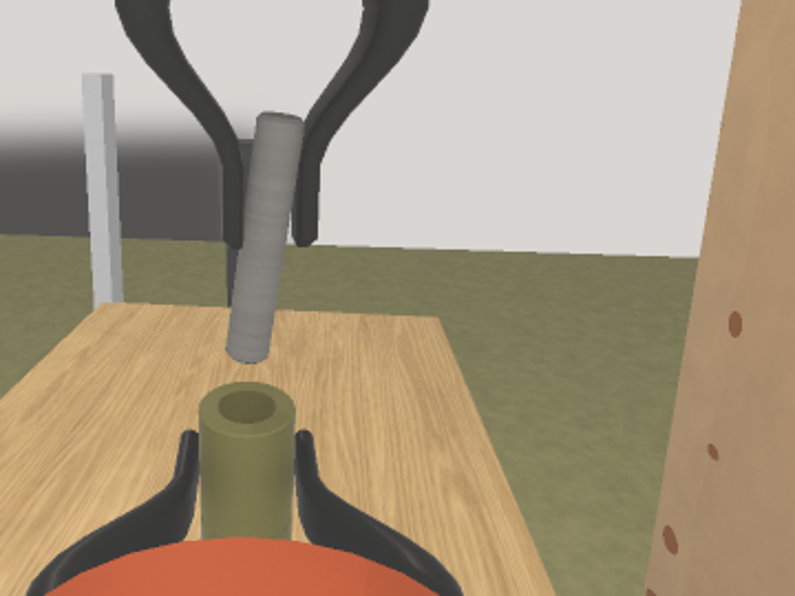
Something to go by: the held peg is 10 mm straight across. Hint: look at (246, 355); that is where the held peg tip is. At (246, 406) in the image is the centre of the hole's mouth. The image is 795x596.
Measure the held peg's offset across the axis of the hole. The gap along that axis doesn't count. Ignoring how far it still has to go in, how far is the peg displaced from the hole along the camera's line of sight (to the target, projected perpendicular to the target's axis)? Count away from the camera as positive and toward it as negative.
+8 mm

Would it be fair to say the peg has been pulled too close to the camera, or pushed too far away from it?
pushed

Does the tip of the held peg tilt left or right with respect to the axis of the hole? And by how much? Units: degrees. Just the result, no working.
Left, 7.3 degrees
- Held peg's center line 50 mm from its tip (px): (278, 139)
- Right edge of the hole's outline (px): (276, 406)
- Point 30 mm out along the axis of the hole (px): (247, 280)
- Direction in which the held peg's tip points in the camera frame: [-0.13, 0.95, 0.30]
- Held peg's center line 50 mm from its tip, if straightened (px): (247, 137)
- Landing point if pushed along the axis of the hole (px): (246, 387)
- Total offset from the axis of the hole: 8 mm
